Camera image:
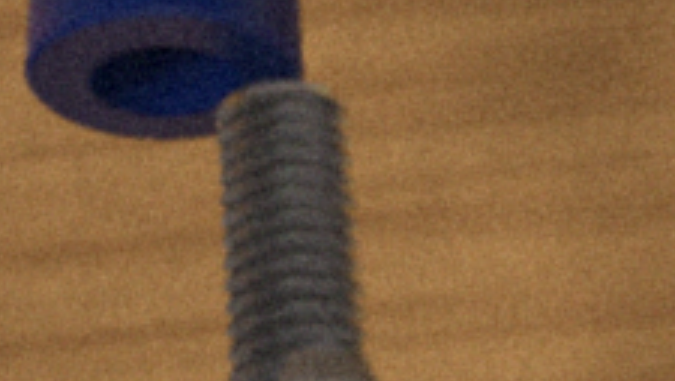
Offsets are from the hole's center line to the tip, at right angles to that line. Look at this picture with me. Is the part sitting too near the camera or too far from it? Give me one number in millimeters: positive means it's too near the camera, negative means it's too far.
-1.7 mm
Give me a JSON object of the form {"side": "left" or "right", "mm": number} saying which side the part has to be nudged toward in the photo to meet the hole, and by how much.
{"side": "left", "mm": 6.9}
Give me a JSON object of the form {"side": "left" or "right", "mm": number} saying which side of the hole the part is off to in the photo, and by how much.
{"side": "right", "mm": 6.9}
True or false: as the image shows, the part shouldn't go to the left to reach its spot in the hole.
False
